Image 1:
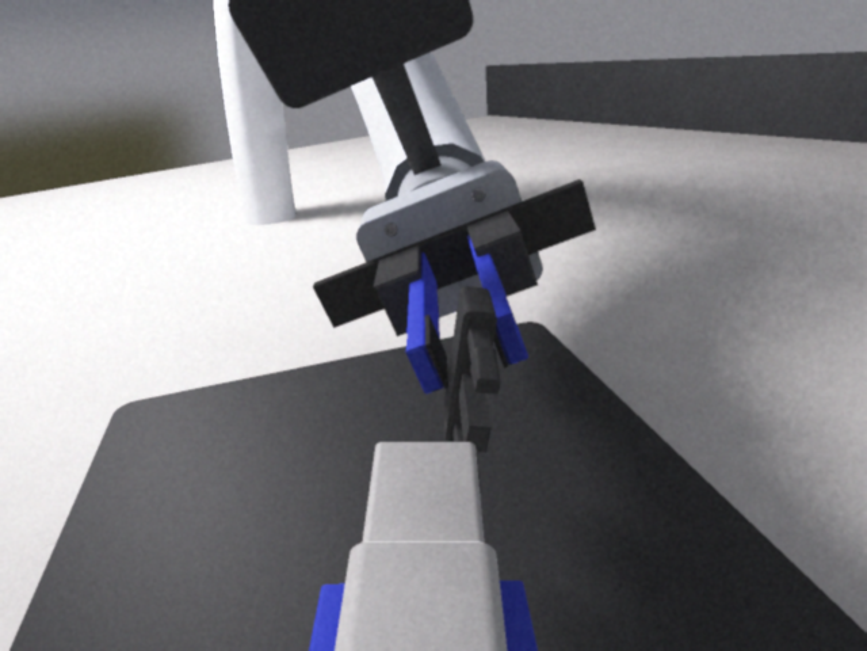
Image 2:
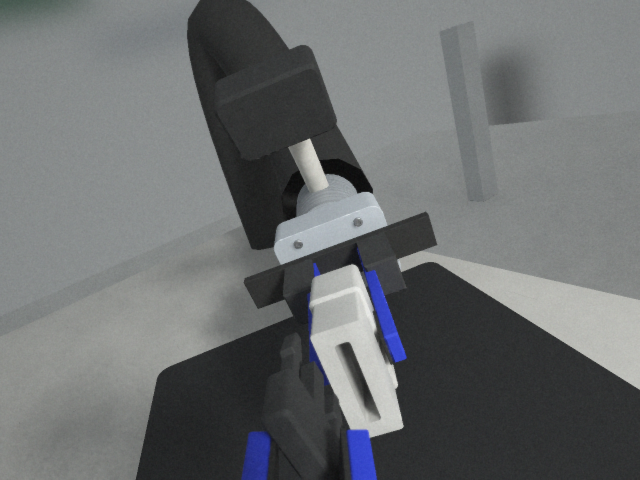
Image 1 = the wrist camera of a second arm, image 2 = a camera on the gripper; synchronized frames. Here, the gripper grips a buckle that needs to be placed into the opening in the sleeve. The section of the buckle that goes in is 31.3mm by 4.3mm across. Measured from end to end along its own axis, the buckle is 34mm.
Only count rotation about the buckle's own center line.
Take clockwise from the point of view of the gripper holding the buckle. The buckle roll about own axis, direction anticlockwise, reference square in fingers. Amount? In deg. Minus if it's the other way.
28
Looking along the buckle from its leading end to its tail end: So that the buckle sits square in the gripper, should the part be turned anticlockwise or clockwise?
anticlockwise
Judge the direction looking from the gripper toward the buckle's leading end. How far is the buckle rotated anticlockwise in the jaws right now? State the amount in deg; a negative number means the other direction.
28
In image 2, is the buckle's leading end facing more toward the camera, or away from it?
away
